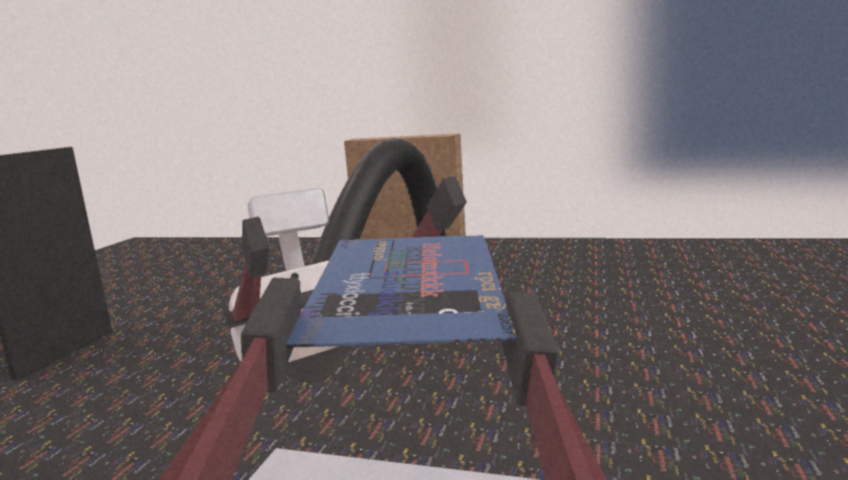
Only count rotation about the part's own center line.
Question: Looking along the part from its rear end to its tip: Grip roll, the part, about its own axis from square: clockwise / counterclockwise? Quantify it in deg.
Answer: Counterclockwise, 6.3 deg

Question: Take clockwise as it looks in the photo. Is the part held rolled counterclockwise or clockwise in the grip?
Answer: Counterclockwise

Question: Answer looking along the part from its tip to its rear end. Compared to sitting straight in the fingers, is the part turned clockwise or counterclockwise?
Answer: Clockwise

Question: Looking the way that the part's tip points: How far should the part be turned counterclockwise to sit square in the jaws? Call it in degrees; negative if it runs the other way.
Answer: -6.3
